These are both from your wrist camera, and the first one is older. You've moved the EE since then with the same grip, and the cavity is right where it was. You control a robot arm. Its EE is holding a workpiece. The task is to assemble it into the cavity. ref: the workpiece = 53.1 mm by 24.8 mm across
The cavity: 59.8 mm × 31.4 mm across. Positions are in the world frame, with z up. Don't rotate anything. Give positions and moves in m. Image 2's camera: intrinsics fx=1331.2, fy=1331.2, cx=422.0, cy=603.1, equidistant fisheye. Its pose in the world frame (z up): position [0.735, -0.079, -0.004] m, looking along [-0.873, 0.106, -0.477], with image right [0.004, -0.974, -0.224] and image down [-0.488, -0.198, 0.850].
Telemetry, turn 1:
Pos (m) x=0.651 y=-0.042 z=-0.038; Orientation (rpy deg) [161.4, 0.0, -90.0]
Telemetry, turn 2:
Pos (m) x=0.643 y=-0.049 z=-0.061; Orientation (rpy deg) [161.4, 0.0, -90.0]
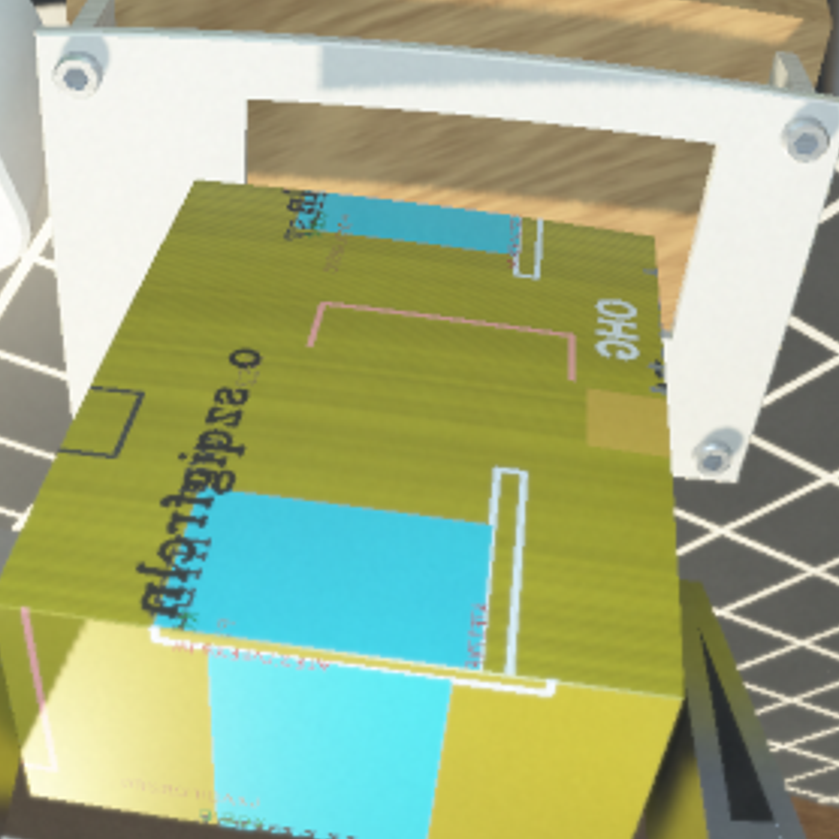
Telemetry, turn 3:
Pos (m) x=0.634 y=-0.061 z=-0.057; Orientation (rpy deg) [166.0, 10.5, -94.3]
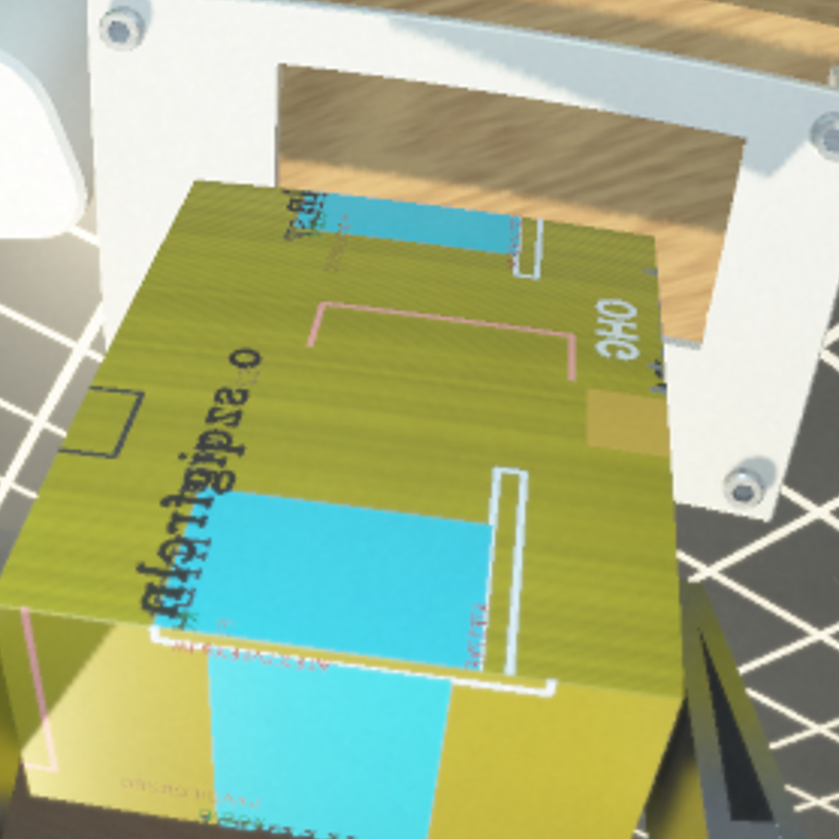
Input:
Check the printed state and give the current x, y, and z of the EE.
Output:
x=0.634 y=-0.061 z=-0.057
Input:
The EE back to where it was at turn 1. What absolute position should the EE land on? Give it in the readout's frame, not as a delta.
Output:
x=0.651 y=-0.042 z=-0.038
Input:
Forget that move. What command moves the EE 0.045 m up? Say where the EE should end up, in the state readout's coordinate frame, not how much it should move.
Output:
x=0.634 y=-0.061 z=-0.012
